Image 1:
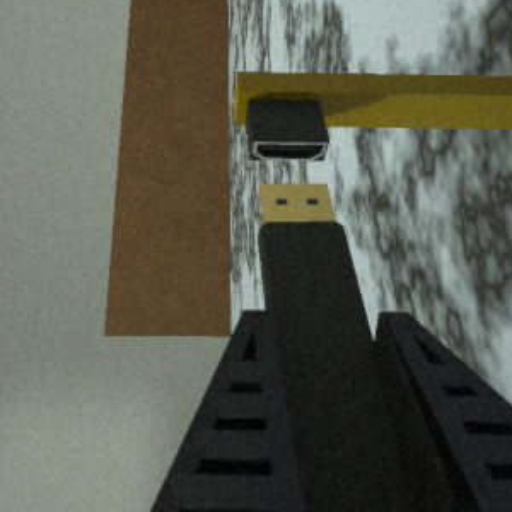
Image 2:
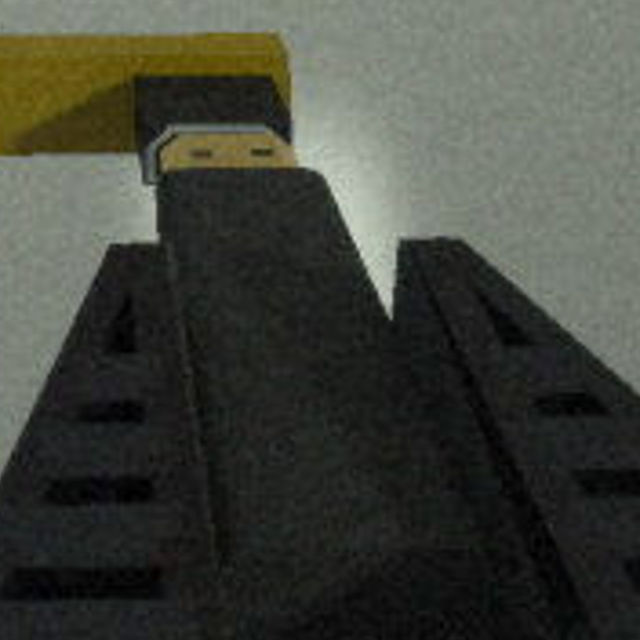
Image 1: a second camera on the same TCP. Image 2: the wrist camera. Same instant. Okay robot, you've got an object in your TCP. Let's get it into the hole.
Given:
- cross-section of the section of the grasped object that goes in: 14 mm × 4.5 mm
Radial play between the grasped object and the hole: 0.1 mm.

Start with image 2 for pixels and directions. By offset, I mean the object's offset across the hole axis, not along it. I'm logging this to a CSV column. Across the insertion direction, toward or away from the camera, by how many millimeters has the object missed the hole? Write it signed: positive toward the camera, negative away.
3.3
